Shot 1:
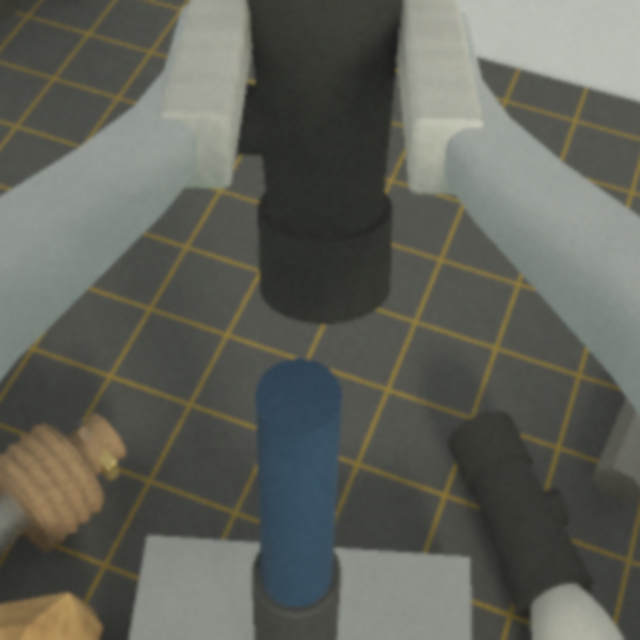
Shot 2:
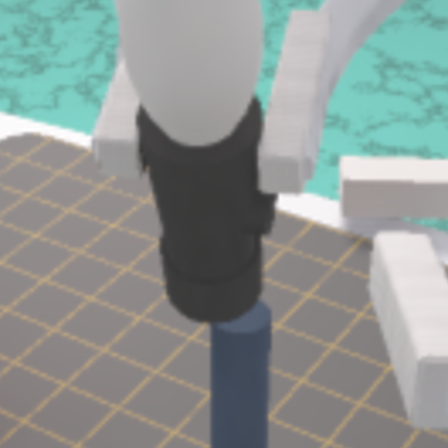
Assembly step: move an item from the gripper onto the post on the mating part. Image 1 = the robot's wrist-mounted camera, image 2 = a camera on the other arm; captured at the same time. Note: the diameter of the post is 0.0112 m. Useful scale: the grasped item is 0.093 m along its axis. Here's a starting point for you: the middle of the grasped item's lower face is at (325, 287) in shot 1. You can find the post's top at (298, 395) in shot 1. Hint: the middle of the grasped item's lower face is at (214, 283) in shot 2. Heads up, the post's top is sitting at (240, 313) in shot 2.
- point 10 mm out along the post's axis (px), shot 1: (299, 351)
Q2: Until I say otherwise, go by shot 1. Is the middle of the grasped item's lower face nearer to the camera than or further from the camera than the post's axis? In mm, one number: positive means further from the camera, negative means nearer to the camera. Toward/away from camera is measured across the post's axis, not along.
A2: +8.3
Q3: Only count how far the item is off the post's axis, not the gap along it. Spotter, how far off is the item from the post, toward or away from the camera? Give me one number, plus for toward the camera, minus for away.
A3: -8.3 mm
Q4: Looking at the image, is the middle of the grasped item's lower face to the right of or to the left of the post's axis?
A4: right
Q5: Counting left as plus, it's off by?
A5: -3.0 mm
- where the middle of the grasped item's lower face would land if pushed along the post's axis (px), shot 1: (323, 341)
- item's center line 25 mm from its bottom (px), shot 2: (206, 191)
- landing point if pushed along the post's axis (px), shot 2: (214, 339)
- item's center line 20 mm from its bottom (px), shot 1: (325, 147)
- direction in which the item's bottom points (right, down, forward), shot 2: [0.06, 0.53, 0.85]
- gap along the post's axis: 12.0 mm
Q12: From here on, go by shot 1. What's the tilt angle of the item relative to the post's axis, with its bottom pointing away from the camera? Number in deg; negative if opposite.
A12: -20
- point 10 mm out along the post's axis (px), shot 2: (241, 268)
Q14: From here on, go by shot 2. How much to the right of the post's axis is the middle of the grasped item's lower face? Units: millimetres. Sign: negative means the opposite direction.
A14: -4.6
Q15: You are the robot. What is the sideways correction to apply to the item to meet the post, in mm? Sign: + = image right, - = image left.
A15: +4.6 mm
